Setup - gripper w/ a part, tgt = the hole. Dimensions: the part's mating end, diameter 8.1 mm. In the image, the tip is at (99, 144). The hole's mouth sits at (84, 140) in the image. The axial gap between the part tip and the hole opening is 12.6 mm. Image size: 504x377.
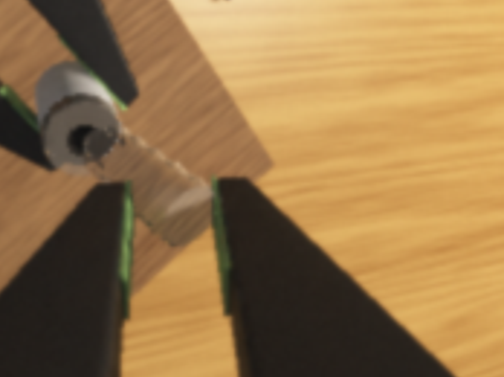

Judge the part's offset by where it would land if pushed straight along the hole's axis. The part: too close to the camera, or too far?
Too close

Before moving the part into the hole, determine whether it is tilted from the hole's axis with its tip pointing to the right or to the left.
Left

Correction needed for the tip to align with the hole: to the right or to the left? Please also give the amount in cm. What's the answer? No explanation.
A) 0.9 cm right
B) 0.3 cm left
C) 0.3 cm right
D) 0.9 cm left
B

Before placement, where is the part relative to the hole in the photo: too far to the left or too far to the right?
It's too far to the right.

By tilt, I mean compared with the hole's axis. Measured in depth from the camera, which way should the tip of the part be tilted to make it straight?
Toward the camera

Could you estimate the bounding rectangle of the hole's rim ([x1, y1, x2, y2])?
[66, 125, 101, 156]

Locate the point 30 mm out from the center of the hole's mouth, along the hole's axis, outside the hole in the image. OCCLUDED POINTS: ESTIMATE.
(101, 198)

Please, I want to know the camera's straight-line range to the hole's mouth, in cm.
17.1 cm

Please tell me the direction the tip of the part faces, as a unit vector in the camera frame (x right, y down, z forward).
[-0.40, -0.31, 0.86]

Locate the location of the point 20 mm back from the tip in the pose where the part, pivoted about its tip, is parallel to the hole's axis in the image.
(112, 184)

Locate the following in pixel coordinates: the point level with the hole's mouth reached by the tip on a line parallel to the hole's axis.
(91, 123)
